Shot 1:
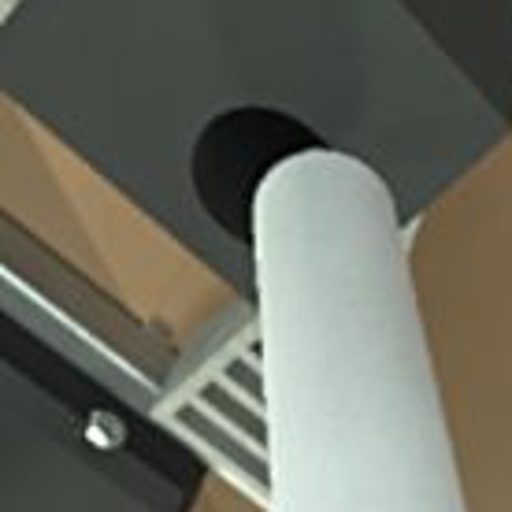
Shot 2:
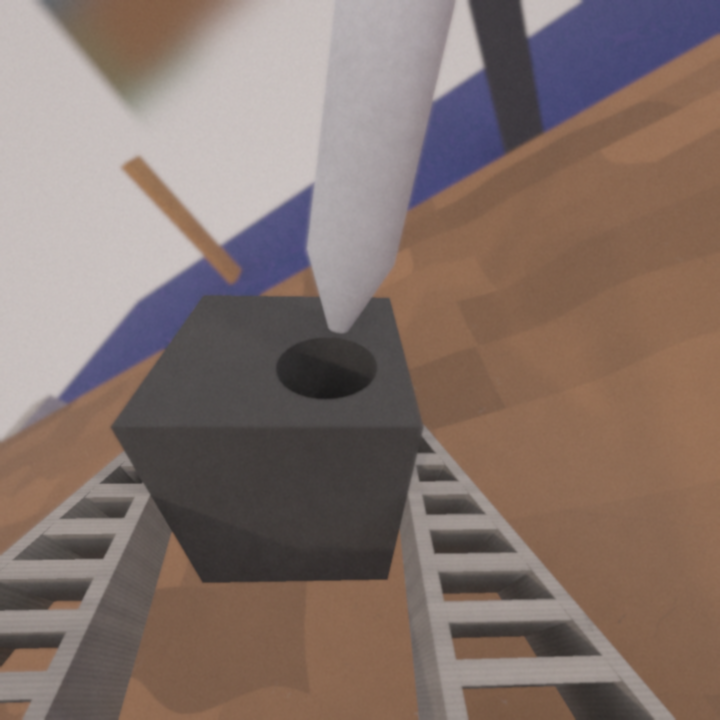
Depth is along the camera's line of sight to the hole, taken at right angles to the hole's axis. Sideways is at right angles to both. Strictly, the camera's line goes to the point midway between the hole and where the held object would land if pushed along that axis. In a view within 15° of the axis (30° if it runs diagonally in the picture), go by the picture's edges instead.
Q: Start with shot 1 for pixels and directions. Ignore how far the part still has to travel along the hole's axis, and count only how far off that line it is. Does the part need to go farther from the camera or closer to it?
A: Farther from the camera, by 6 mm.
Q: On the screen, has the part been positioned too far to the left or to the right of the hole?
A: It has been positioned too far to the right.
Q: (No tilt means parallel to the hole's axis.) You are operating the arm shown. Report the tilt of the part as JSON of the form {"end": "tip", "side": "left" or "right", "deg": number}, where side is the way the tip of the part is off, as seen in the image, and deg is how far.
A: {"end": "tip", "side": "left", "deg": 11.3}
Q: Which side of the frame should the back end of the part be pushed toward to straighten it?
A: Left
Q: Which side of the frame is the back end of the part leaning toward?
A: Right
